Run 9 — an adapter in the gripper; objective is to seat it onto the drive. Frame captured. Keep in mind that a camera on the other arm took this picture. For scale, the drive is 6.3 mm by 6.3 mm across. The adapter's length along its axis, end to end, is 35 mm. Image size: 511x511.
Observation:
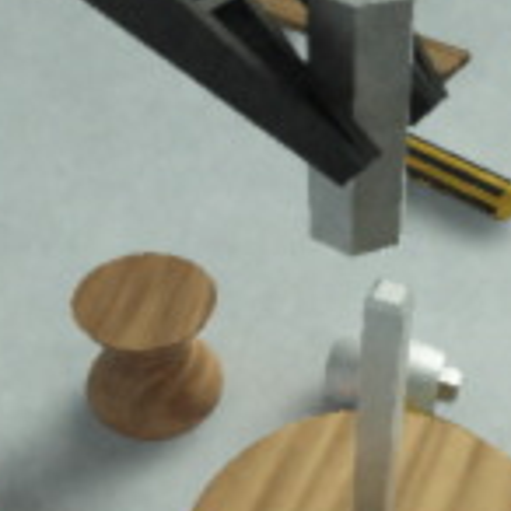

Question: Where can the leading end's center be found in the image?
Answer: (356, 227)

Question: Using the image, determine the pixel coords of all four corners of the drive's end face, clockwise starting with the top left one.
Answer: (379, 277), (412, 286), (401, 308), (367, 298)

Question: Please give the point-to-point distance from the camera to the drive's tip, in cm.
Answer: 15.8 cm

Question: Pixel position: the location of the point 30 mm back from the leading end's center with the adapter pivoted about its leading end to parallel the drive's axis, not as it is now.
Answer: (366, 26)

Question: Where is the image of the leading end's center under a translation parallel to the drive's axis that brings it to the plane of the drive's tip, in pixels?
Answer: (353, 301)

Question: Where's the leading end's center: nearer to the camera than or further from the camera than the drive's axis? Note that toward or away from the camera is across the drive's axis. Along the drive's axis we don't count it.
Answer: Nearer

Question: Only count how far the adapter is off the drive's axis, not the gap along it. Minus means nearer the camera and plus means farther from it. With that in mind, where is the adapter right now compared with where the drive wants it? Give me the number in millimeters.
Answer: -2.4 mm

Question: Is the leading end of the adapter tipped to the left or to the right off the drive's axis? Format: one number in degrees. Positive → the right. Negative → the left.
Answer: 1

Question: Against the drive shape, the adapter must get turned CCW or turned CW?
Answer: CW
